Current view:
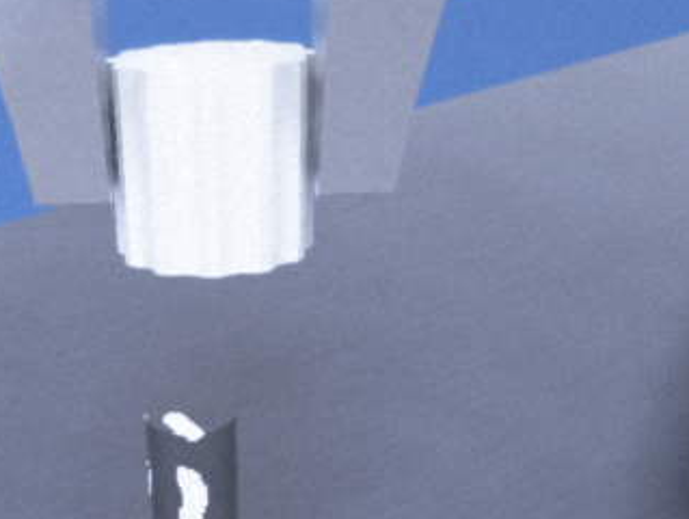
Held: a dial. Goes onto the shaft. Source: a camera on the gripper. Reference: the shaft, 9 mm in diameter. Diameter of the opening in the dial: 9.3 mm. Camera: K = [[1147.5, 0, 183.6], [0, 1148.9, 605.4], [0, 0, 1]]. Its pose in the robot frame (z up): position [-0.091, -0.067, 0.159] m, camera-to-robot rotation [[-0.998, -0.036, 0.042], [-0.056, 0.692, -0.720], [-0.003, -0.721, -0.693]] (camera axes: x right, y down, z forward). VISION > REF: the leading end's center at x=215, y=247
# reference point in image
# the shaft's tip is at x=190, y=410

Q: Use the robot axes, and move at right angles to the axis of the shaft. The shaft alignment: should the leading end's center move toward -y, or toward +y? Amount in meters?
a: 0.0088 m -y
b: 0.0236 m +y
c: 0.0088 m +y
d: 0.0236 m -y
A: c
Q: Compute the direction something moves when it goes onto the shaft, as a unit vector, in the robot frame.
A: [-0.04, 0.06, -1.00]
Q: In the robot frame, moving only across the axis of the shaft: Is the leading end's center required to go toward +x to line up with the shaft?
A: Yes
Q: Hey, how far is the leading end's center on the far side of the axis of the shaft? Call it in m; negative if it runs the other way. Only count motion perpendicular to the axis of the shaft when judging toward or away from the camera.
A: 0.0086
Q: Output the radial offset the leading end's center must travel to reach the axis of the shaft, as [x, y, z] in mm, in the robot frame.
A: [2.4, 8.8, 0.4]
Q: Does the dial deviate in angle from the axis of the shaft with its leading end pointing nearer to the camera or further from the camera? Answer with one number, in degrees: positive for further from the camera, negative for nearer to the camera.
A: -7
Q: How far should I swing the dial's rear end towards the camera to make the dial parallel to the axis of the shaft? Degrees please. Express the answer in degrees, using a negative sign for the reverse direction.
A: 7
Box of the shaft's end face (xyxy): [145, 387, 236, 434]
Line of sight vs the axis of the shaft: 59 deg
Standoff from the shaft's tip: 0.0127 m
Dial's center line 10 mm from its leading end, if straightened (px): x=212, y=140
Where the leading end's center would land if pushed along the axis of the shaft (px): x=218, y=365
